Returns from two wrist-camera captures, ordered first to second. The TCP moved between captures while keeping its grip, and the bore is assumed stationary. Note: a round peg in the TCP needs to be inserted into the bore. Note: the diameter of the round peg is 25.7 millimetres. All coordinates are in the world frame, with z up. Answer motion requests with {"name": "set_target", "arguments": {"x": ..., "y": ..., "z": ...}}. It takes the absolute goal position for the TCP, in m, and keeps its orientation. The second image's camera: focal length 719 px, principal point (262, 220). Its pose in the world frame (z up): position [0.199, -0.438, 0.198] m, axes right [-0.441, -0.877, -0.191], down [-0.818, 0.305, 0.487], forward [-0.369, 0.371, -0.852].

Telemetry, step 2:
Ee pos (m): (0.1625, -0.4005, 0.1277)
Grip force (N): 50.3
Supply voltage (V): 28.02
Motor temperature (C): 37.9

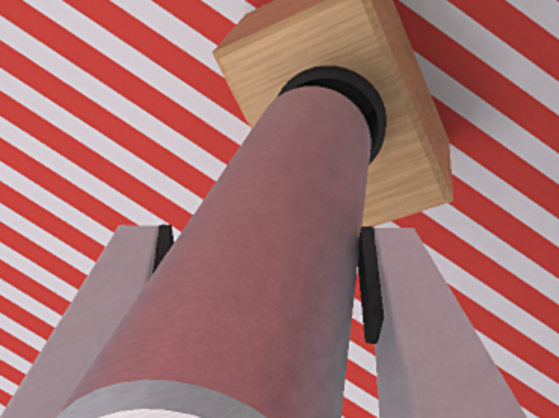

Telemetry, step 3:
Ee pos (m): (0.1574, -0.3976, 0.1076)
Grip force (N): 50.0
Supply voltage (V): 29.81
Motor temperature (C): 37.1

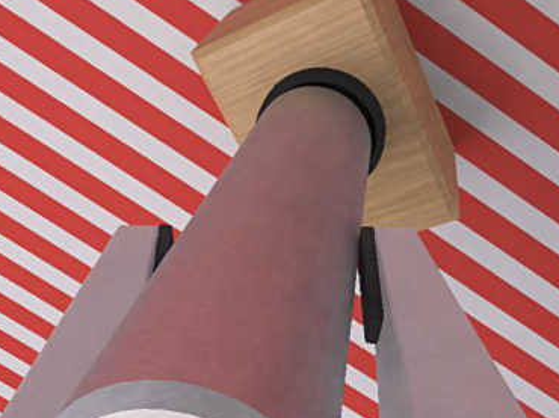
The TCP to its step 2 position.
{"name": "set_target", "arguments": {"x": 0.1625, "y": -0.4005, "z": 0.1277}}
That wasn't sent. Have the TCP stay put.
{"name": "set_target", "arguments": {"x": 0.1574, "y": -0.3976, "z": 0.1076}}
